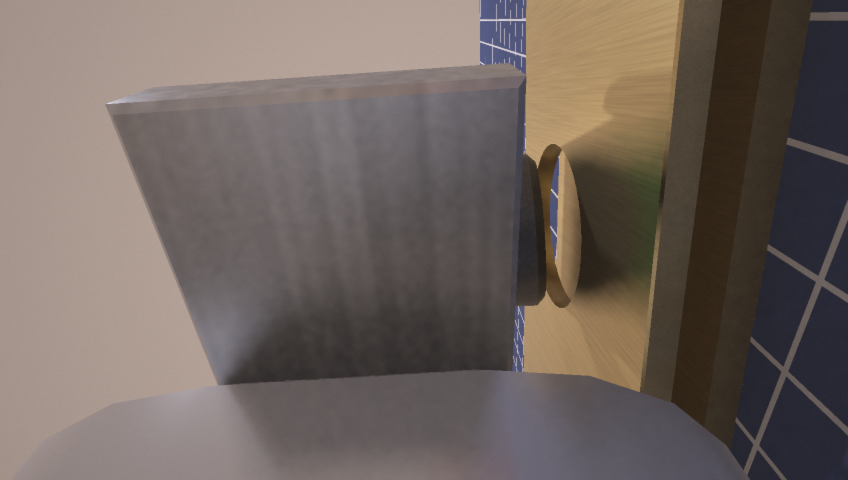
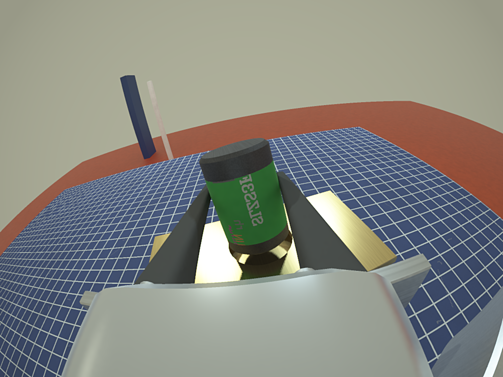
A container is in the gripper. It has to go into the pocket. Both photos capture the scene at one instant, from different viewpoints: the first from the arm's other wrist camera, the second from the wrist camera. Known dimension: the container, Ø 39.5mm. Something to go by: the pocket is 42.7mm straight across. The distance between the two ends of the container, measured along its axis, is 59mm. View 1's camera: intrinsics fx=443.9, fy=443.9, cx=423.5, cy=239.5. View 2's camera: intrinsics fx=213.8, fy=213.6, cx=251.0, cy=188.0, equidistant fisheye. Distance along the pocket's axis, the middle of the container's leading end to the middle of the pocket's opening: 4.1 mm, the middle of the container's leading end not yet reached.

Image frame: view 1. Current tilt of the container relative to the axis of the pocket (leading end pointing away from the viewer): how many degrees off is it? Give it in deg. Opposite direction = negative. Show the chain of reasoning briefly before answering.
Leading end at (538, 229)
10 mm back along its center line: (499, 232)
If it were straight, that would be at (500, 231)
The difference has a component of 1.0 px away from the viewer
At about 0.6 px/mm, that's 1.0 / 0.6 = 1.7 mm
Its rear end leans asin(1.7 / 10) = 10° that way, so its leading end points toward the viewer
Final answer: -10
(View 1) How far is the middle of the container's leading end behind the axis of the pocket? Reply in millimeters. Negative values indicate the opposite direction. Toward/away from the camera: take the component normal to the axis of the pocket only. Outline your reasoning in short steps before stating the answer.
View 1: leading end at (538, 229), pocket at (553, 226)
View 2: leading end at (259, 236), pocket at (260, 240)
Let g be the gap along the axis, d the offset away from view 1's camera, and s the offset downward in view 1
s ≈ 0.5 mm
In view 1 it looks 3.7 mm out along the axis: 0.96 g + 0.27 d = 3.7
In view 2 it looks 2.4 mm out along the axis: 0.73 g + 0.62 d - 0.27 s = 2.4
Solving: g = 4.0 mm, d = -0.7 mm
Final answer: -0.7
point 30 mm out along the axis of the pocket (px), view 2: (252, 202)
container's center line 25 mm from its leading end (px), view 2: (248, 202)
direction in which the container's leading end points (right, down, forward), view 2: [0.26, 0.90, 0.34]
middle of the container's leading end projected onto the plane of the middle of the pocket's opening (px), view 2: (260, 241)
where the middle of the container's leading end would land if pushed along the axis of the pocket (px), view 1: (554, 228)
